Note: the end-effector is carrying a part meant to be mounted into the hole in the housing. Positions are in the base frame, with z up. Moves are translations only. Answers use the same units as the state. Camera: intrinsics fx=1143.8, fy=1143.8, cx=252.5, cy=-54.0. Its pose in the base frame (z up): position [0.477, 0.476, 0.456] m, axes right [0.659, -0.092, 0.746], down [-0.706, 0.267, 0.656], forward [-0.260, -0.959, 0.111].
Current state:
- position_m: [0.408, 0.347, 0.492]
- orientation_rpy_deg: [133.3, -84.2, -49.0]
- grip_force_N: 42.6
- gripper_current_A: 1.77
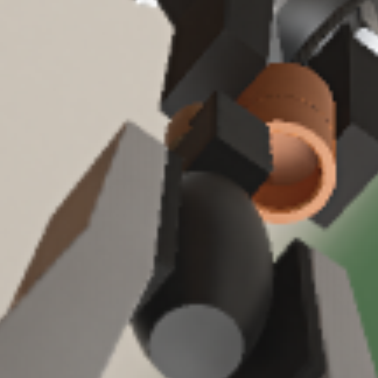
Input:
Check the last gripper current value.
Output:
1.77 A
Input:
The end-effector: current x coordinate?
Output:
0.408
